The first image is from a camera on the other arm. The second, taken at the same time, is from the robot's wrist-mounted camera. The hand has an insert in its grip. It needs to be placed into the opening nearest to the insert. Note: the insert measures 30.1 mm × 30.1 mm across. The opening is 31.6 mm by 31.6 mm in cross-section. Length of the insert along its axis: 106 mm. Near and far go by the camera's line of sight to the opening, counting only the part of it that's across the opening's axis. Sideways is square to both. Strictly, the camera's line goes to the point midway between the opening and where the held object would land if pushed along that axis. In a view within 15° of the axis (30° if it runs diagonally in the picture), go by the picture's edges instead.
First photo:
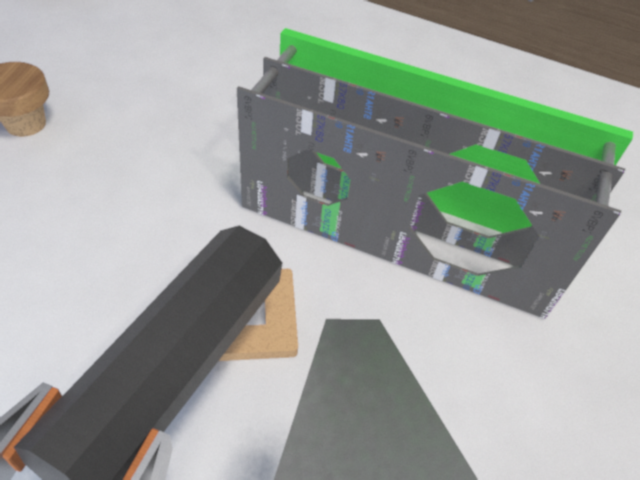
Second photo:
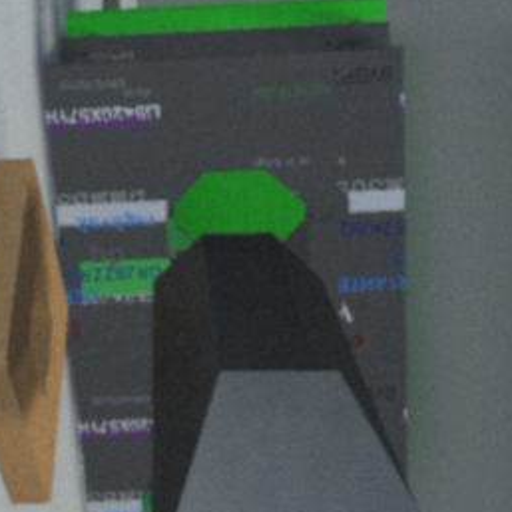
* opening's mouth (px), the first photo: (317, 178)
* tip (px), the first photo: (250, 255)
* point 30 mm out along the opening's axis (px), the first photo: (291, 221)
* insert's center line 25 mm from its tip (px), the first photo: (215, 296)
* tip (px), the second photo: (237, 313)
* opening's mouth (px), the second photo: (238, 238)
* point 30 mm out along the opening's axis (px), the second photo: (238, 294)
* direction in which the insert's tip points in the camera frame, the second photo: [-0.04, -0.23, 0.97]
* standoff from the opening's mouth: 55.0 mm
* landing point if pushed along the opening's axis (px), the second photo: (238, 207)
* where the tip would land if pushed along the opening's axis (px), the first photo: (303, 173)
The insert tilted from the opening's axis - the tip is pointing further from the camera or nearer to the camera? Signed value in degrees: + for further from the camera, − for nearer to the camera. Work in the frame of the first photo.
2
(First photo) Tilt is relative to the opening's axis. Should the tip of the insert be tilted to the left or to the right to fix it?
The tip should be tilted to the left.
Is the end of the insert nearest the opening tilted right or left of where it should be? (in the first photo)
right
